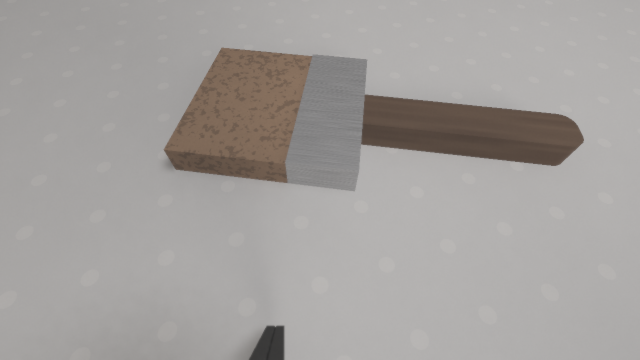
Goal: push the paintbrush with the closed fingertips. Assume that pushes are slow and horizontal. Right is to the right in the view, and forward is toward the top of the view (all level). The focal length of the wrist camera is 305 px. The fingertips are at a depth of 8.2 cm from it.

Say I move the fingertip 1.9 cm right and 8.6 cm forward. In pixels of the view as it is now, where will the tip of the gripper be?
[337, 116]

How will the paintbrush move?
It slides along with almost no turn.

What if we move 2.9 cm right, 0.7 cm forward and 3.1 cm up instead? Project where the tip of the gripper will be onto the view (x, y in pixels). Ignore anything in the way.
[408, 275]

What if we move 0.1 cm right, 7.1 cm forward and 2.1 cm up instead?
[290, 100]

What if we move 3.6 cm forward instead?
[284, 219]
